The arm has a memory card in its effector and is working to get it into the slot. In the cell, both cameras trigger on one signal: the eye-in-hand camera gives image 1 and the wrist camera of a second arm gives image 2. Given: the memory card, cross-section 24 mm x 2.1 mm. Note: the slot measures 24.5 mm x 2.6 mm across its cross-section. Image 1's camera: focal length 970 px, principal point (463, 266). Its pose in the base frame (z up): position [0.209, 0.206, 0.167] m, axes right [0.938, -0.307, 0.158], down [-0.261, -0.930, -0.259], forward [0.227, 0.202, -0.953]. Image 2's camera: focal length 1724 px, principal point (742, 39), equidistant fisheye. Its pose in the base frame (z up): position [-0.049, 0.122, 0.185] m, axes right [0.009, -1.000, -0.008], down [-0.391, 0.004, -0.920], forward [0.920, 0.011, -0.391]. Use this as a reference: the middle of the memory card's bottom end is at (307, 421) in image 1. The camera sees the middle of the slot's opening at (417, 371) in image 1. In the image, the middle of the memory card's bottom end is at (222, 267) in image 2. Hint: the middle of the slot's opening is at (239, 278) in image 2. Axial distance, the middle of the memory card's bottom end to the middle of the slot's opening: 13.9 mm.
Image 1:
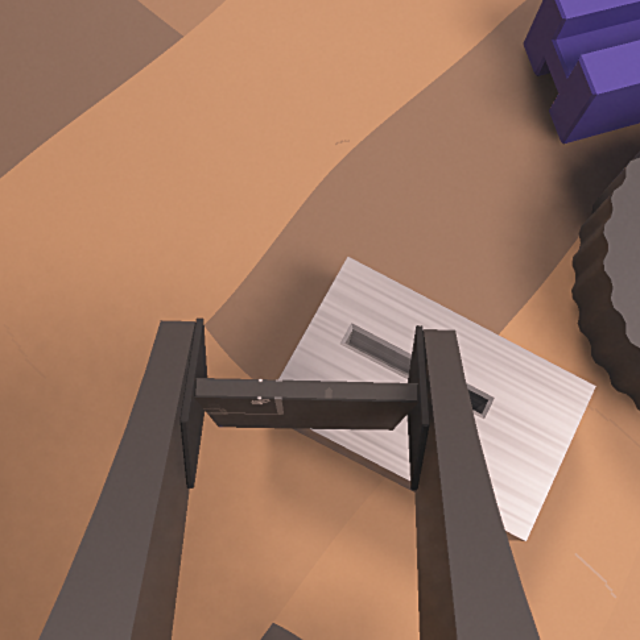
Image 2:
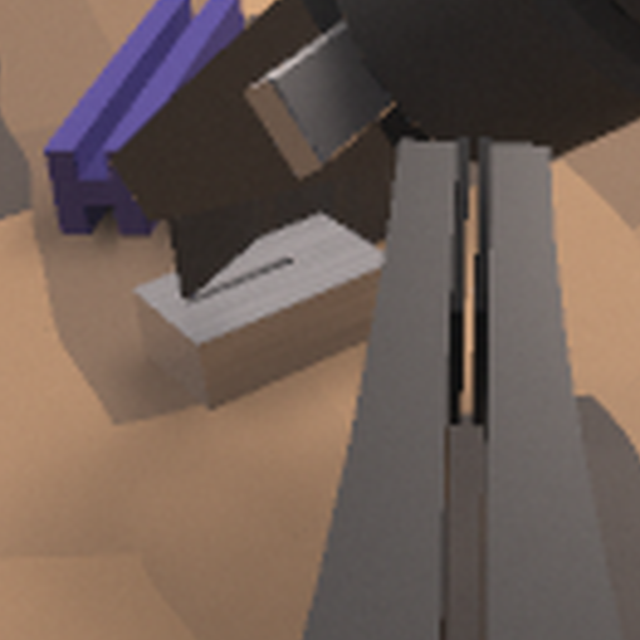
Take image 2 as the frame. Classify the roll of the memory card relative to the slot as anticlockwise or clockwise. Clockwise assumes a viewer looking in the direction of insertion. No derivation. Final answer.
Anticlockwise
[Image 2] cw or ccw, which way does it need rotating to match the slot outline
cw
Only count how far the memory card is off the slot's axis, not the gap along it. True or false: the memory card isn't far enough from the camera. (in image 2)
True
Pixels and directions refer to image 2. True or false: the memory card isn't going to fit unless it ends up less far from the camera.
False
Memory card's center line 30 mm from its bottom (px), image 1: (308, 392)
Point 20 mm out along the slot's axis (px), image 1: (433, 348)
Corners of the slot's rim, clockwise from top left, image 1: (353, 328), (489, 399), (482, 414), (345, 342)
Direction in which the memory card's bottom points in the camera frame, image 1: [-0.16, 0.26, 0.95]
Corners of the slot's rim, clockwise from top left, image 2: (183, 297), (288, 254), (295, 259), (189, 302)
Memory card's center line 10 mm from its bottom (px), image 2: (214, 219)
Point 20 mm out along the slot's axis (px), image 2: (225, 188)
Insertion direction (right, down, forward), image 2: [0.01, 0.92, 0.39]
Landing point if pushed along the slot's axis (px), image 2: (233, 331)
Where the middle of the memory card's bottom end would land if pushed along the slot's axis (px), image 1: (306, 431)
